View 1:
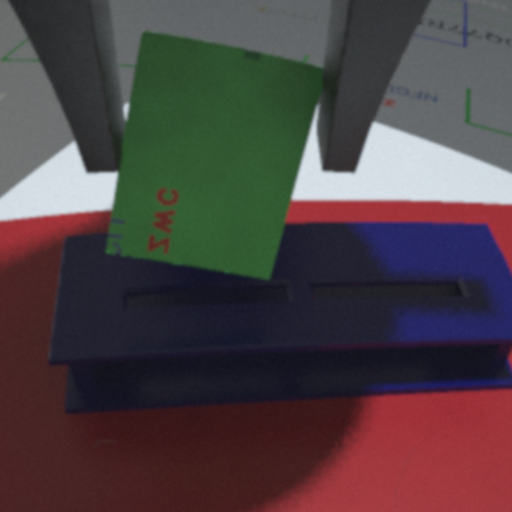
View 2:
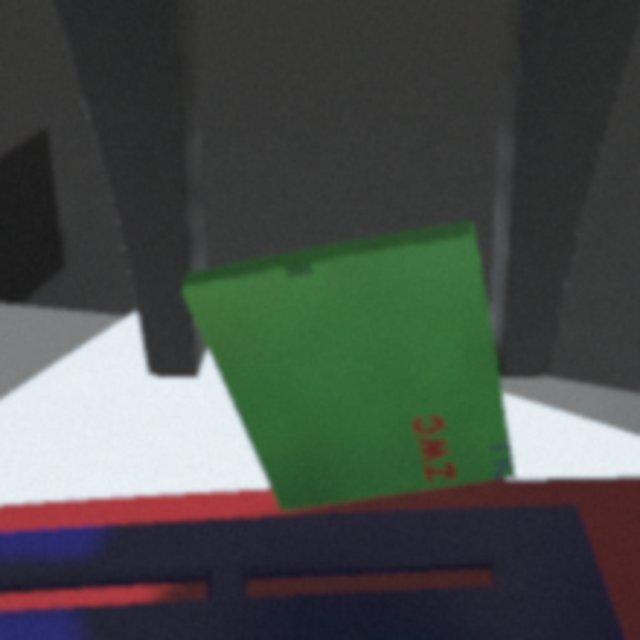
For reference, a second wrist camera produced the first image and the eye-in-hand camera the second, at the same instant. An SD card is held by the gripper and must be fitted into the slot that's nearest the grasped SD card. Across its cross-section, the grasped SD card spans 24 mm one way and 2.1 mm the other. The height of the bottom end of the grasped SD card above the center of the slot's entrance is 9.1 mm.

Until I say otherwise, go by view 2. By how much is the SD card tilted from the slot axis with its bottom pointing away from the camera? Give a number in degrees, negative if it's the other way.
18

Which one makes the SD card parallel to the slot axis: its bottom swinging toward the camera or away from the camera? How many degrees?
Toward, 18 degrees

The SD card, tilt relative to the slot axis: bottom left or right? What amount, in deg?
Right, 11 degrees

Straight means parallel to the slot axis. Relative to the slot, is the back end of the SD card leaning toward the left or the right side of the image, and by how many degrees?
Toward the left side, 11 degrees

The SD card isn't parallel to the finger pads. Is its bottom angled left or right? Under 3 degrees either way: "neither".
Right

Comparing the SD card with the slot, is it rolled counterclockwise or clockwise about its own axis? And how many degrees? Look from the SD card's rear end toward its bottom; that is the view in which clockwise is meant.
Clockwise, 4 degrees

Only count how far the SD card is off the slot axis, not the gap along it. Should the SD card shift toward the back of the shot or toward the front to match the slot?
Toward the front
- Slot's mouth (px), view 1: (207, 293)
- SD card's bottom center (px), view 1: (188, 263)
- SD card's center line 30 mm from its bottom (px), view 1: (232, 61)
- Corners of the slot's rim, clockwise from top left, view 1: (126, 290), (286, 281), (289, 297), (125, 306)
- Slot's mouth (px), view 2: (371, 574)
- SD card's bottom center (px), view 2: (396, 486)
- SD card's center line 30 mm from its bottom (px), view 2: (330, 269)
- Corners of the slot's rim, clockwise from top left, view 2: (246, 569), (490, 558), (496, 581), (246, 592)
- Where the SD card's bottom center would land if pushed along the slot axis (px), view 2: (394, 557)
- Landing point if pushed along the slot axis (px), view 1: (190, 306)

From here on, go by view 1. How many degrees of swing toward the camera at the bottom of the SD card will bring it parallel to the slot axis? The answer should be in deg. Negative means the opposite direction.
-17
